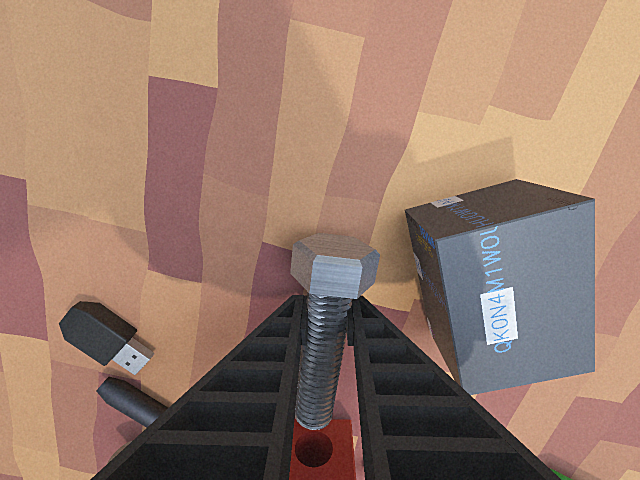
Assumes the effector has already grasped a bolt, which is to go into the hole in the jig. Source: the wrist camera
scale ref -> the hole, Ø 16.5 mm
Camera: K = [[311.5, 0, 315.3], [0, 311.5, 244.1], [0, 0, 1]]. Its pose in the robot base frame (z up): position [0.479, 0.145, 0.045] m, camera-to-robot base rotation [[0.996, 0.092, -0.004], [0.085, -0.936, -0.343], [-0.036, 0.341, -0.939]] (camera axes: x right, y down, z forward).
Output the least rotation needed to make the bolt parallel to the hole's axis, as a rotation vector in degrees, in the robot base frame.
[0, 0, 7]
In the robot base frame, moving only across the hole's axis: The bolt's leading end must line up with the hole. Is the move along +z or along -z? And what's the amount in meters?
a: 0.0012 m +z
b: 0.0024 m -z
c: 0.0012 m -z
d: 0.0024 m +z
c
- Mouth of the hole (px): [313, 448]
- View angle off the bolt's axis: 42 degrees
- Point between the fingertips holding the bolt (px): [327, 302]
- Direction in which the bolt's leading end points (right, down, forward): [-0.11, 0.94, 0.34]
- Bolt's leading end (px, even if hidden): [312, 413]
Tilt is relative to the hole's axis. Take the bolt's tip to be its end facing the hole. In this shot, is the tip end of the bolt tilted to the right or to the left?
It's tilted to the left.
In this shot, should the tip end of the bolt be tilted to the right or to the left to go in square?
It should be tilted to the right.
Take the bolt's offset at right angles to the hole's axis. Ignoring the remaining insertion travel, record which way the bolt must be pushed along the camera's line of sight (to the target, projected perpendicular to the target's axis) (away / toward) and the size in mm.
Away, 1.2 mm
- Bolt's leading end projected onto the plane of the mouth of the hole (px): [313, 450]
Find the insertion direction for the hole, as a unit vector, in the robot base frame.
[0.10, -1.00, 0.00]
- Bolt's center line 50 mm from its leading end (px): [328, 306]
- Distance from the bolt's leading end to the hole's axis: 0.0012 m
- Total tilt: 7 degrees
